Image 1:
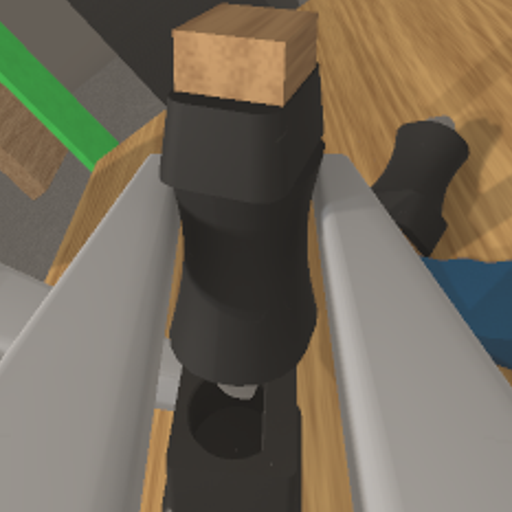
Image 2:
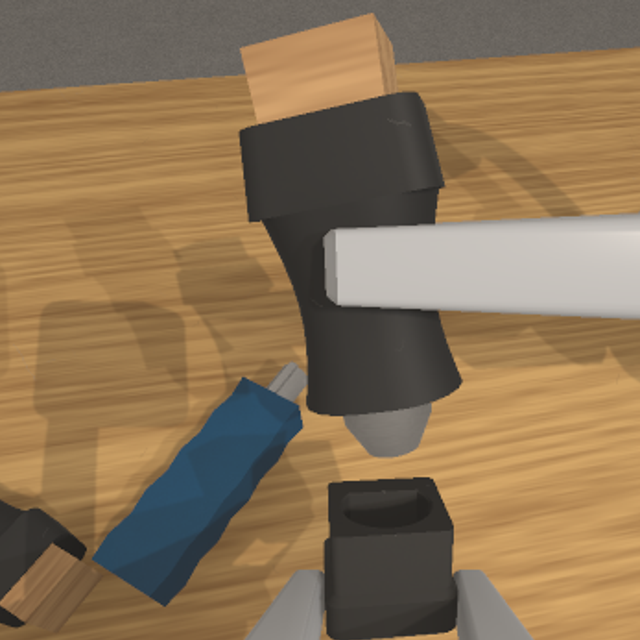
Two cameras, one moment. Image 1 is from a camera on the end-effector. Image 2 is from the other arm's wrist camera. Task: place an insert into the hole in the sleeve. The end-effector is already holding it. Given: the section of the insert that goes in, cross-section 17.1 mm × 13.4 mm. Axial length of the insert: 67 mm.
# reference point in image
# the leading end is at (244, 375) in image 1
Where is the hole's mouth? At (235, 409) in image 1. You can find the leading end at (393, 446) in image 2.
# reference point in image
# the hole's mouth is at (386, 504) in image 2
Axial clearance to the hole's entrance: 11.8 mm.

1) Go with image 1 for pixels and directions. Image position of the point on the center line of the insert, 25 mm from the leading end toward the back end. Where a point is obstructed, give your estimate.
(246, 254)
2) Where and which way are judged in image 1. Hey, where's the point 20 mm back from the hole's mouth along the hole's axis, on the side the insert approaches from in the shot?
(235, 334)
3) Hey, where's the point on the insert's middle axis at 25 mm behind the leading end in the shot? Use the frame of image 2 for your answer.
(371, 320)
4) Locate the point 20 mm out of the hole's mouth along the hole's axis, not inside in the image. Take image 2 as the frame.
(385, 410)
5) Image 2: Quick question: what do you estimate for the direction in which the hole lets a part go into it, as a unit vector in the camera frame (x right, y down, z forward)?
[0.00, 0.93, 0.37]
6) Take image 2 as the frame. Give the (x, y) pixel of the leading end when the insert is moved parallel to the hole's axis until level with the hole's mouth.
(393, 499)
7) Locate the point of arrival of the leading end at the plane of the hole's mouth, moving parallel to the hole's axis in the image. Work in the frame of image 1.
(244, 418)
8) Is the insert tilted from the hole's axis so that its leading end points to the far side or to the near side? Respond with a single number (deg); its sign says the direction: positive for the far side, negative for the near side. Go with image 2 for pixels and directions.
1.2
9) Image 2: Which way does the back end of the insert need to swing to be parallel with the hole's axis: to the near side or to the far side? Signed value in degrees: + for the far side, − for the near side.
1.2
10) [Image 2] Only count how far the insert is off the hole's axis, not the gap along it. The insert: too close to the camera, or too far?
Too far
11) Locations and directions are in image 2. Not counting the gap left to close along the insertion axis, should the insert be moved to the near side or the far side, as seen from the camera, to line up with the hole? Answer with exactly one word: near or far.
near
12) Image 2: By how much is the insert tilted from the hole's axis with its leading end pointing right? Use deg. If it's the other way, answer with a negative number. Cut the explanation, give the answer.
9.6
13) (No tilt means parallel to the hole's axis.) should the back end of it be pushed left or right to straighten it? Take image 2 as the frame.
right
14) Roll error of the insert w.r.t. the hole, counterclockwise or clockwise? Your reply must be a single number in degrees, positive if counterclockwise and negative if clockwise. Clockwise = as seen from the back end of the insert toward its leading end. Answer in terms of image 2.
-15.8
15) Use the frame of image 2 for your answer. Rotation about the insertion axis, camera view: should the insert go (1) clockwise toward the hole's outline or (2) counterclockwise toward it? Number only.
2
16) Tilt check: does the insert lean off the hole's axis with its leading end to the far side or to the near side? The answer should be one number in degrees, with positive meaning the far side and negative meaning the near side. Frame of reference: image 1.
-9.6
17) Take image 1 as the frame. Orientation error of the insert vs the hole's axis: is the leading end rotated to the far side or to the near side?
near side
